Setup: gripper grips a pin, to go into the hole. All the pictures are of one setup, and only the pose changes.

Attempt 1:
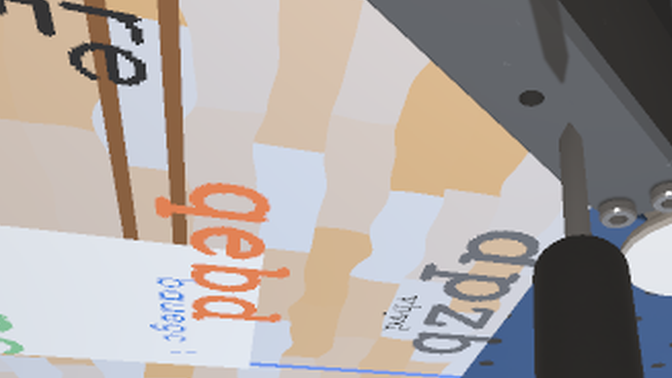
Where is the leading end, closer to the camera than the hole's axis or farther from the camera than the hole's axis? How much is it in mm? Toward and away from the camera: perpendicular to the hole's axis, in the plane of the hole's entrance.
closer, 0.1 mm

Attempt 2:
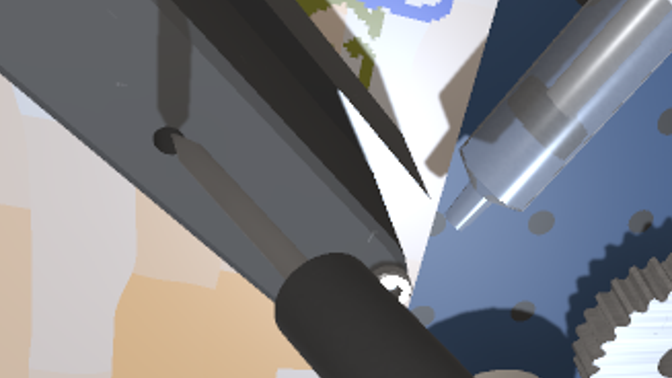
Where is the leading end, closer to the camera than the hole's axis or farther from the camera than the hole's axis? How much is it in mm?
closer, 0.9 mm

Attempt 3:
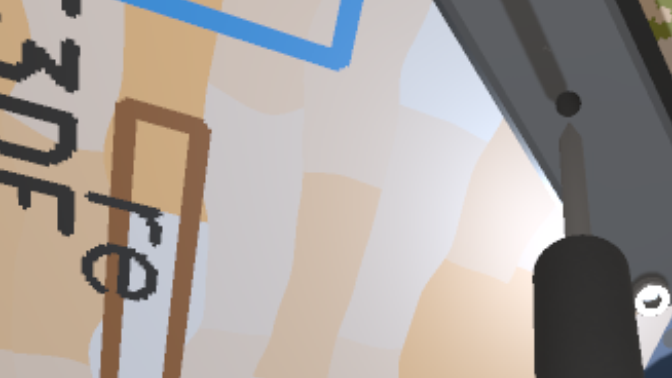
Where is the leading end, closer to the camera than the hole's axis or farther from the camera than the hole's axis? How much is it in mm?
farther, 1.8 mm

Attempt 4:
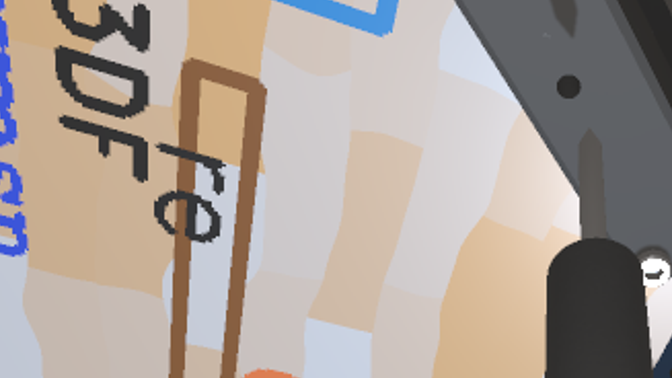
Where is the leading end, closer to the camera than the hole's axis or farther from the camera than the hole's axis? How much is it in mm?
farther, 0.7 mm

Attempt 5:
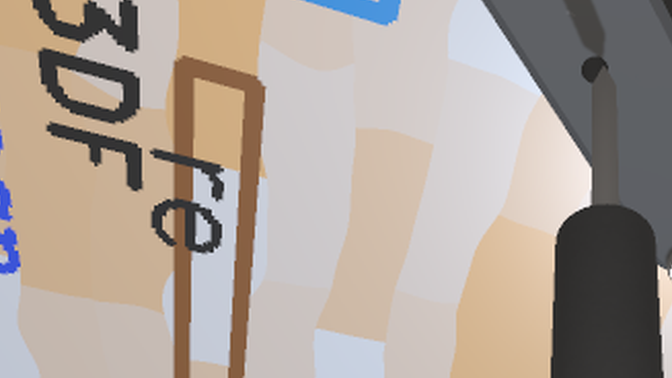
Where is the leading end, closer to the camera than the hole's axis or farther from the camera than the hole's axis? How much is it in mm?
closer, 0.7 mm
